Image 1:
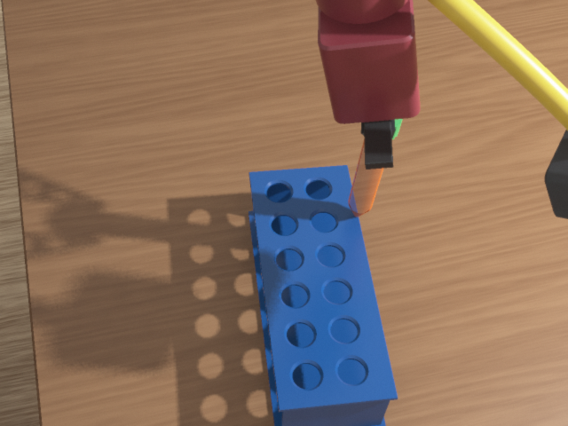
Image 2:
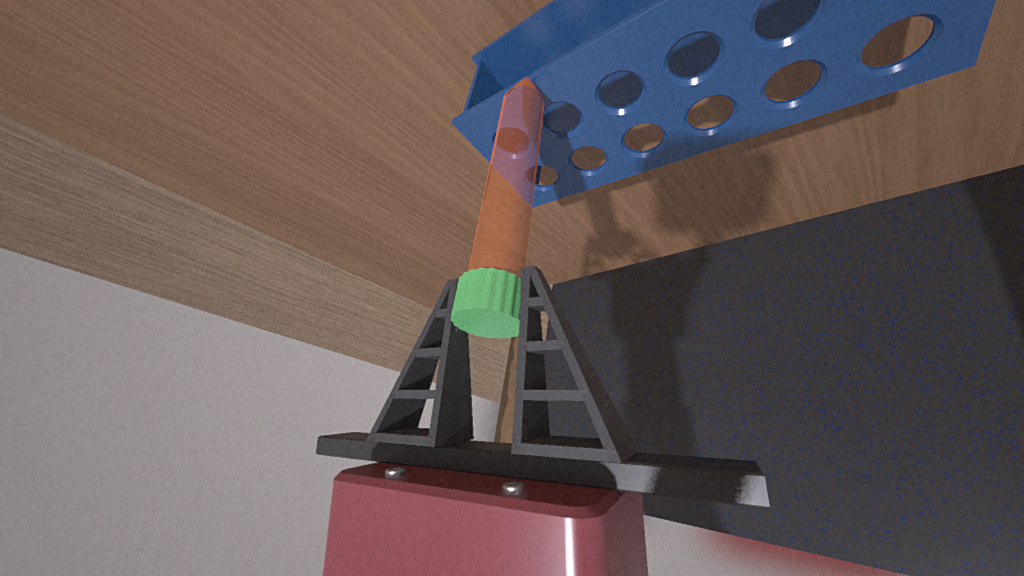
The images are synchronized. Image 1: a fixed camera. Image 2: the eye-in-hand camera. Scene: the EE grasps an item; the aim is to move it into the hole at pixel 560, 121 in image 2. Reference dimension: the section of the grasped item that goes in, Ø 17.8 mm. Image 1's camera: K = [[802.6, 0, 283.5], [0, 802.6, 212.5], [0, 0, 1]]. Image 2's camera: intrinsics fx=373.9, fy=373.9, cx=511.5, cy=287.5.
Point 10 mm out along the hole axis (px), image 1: (325, 212)
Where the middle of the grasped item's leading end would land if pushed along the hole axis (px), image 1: (357, 214)
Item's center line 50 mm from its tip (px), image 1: (367, 176)
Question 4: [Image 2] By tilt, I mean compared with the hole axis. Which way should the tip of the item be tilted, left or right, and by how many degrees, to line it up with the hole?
Right, 2 degrees
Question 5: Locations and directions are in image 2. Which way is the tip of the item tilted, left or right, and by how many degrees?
Left, 2 degrees
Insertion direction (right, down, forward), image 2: [0.16, -0.89, 0.42]
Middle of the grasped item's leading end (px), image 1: (357, 214)
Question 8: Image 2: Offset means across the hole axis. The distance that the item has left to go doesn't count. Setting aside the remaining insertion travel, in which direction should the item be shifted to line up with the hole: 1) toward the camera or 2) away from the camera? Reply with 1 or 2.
2
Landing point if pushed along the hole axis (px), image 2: (527, 82)
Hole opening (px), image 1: (323, 220)
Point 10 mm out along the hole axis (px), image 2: (558, 136)
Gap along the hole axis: 0.3 mm
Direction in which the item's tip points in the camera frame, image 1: [-0.07, 0.53, 0.85]
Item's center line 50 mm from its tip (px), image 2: (514, 162)
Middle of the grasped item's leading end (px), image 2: (527, 82)
